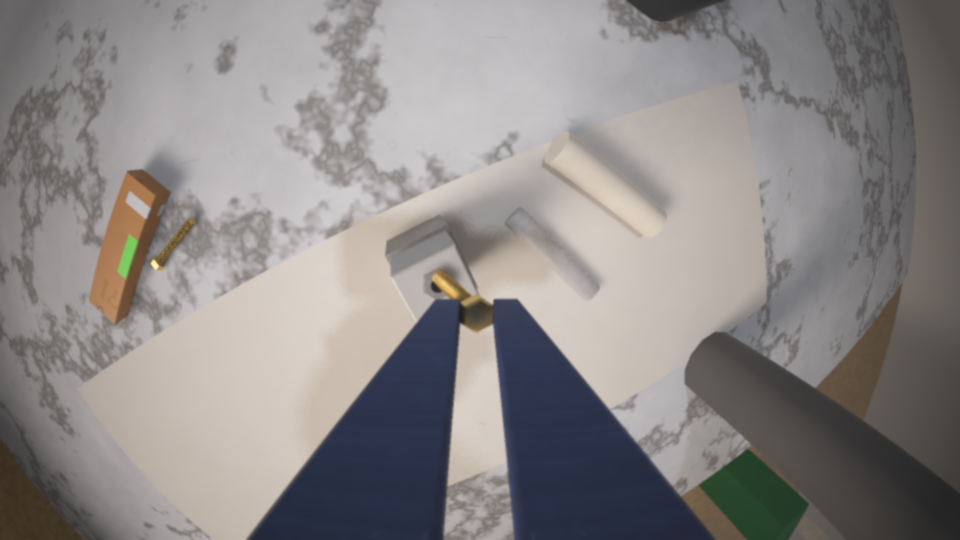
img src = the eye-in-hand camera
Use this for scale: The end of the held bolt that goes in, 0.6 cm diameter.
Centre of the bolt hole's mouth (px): x=438, y=285
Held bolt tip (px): x=439, y=276
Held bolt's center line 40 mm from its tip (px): x=474, y=311
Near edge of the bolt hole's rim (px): x=435, y=279
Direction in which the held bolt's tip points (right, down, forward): [-0.35, -0.23, 0.91]
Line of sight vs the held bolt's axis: 21°
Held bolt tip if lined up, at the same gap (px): x=440, y=292
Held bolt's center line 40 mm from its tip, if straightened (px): x=455, y=317
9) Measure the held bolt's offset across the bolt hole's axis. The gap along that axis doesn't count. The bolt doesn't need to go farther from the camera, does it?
Yes, it does.
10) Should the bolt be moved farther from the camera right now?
Yes
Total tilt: 8°
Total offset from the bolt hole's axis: 6 mm
